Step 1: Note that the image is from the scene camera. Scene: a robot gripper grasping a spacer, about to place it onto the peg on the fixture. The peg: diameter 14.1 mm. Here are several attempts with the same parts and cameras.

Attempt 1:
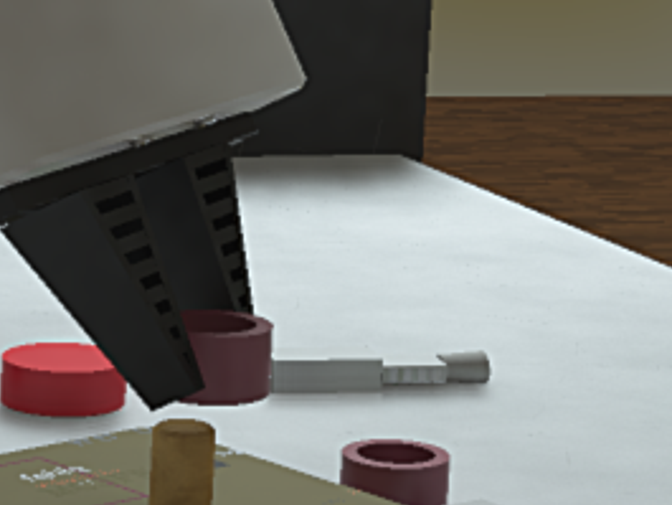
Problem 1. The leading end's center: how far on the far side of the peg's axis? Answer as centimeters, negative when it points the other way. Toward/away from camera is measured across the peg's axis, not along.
-0.41
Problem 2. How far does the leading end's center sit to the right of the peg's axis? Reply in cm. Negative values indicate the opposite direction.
0.51
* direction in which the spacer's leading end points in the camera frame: [-0.06, 0.99, 0.09]

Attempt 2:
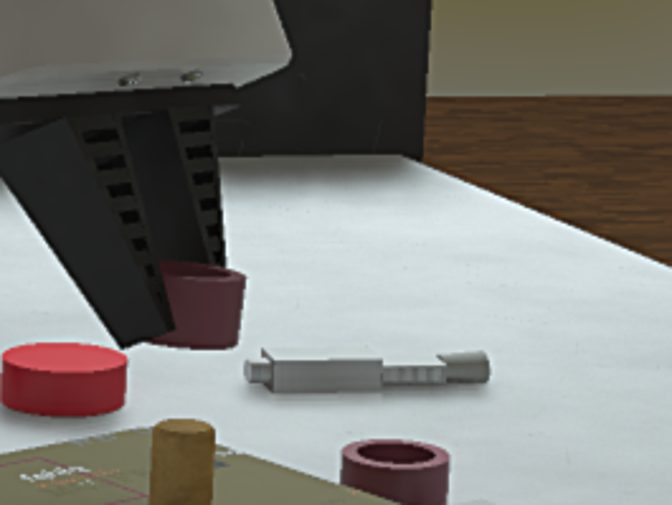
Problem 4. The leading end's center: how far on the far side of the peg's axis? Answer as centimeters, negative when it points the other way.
0.10
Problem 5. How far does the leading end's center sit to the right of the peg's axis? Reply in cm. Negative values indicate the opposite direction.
-0.23
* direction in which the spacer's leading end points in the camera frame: [-0.12, 0.99, 0.02]

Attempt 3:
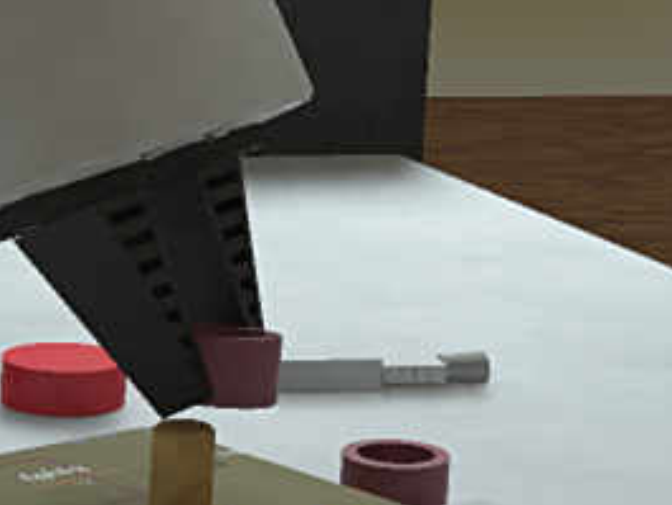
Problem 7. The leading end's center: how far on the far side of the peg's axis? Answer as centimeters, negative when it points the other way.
0.65
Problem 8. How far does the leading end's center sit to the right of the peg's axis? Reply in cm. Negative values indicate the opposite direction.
0.71
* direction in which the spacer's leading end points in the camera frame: [-0.09, 1.00, -0.02]

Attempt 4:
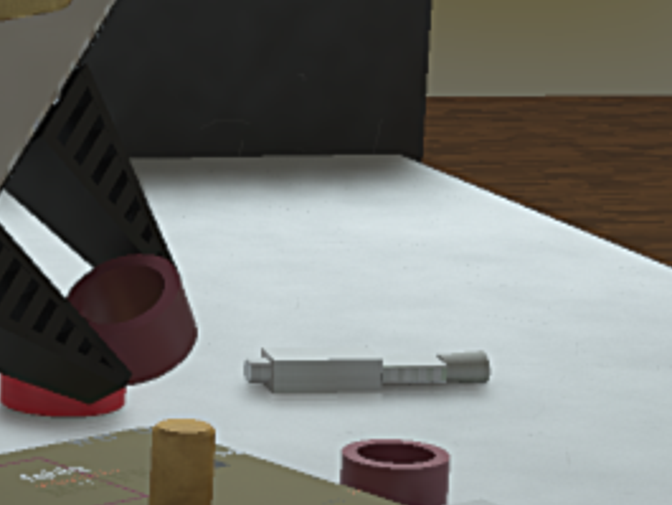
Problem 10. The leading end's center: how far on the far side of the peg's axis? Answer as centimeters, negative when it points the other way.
0.63
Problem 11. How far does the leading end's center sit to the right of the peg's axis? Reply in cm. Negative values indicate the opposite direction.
-1.07
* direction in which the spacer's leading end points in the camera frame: [0.21, 0.82, 0.54]

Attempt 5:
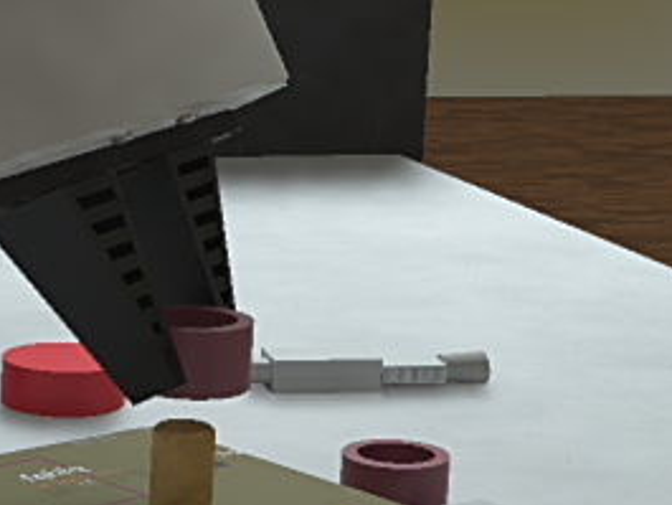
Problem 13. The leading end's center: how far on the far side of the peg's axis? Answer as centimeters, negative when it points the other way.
0.26
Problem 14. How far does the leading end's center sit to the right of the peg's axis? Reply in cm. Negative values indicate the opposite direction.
0.09
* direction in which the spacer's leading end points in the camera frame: [-0.06, 0.99, 0.09]

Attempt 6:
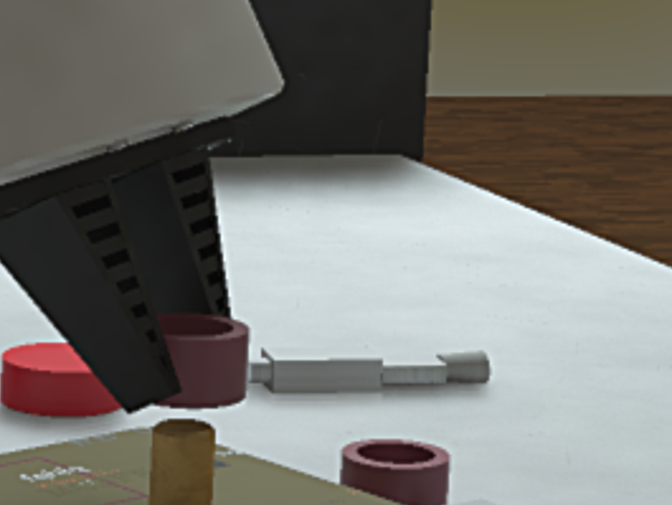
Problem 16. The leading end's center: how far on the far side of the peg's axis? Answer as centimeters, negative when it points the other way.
0.00
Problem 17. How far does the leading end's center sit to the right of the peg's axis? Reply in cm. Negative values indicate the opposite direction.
0.00
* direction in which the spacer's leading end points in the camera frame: [-0.06, 0.99, 0.09]

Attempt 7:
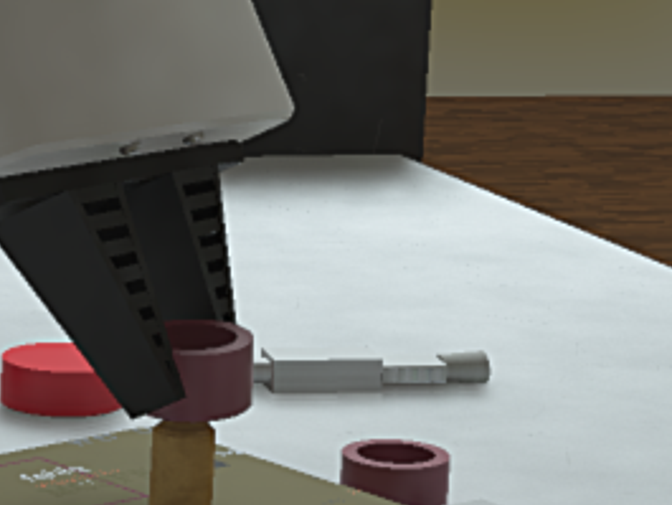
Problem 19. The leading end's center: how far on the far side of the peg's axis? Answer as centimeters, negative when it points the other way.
-0.25
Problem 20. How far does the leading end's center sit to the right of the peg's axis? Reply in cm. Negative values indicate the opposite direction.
0.15
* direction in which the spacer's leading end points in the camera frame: [-0.03, 0.99, 0.17]

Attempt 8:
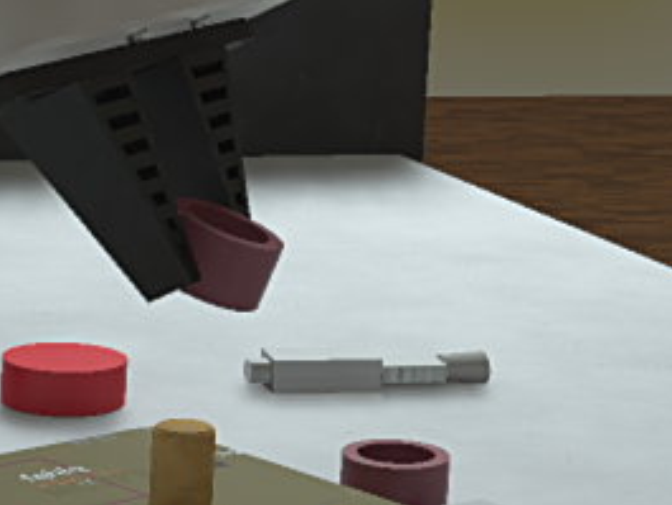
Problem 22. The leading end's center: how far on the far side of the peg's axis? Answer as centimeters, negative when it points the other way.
0.60
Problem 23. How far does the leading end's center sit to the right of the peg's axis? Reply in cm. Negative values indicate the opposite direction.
0.24
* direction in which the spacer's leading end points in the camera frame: [-0.39, 0.91, 0.11]
